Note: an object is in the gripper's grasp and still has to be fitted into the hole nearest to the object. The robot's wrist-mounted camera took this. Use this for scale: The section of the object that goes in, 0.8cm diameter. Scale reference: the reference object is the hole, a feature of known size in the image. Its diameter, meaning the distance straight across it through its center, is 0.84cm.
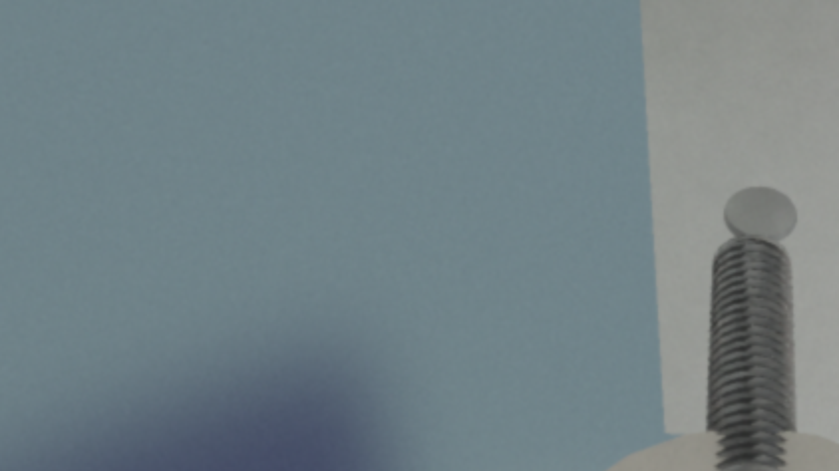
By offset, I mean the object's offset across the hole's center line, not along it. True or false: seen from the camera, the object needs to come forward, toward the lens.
False
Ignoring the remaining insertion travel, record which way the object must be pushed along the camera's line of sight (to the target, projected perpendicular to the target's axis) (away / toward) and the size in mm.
Away, 9.6 mm
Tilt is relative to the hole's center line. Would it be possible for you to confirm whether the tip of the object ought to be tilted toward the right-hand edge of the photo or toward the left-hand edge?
It ought to be tilted toward the right-hand edge.
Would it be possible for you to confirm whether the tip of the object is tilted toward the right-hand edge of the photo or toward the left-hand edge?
It is tilted toward the left-hand edge.
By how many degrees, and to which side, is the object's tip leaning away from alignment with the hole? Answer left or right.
3.3 degrees, left
